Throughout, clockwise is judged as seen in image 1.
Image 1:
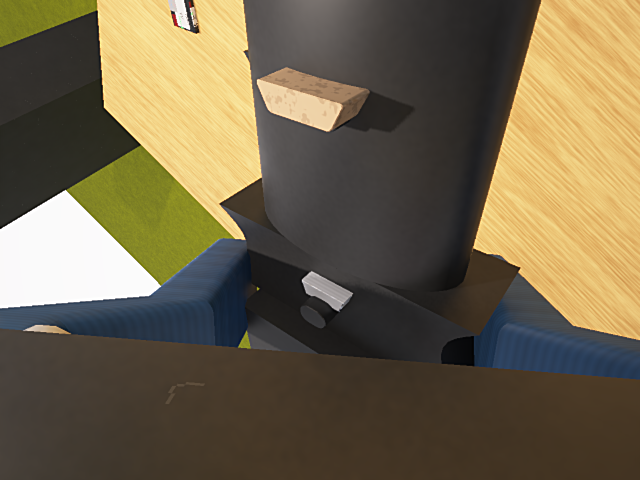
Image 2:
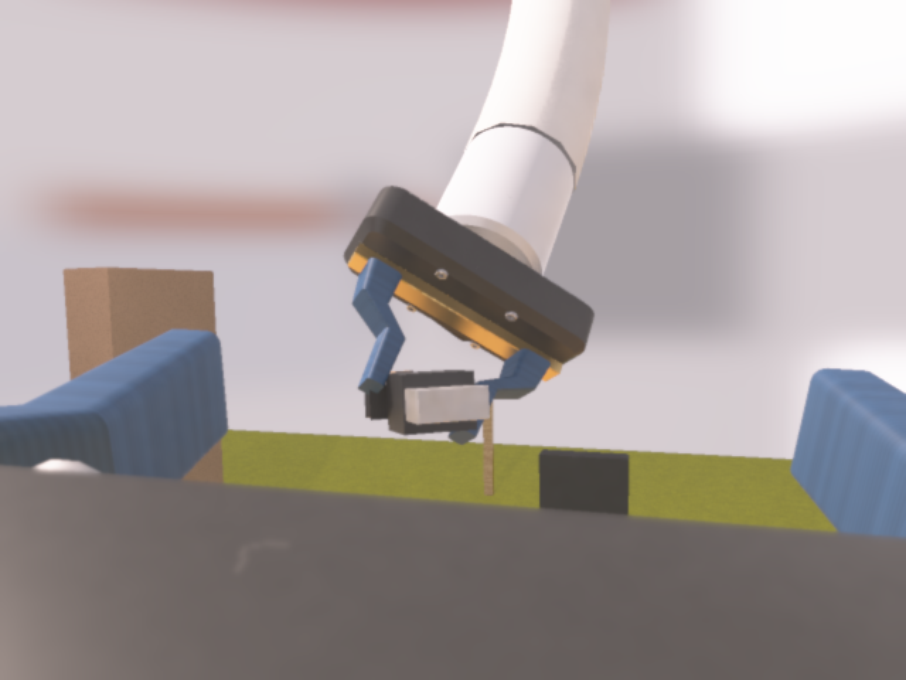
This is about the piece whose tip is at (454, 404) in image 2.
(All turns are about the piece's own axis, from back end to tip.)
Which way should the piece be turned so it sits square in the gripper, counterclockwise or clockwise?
Counterclockwise
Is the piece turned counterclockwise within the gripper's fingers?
No
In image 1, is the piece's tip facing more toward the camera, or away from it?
Away
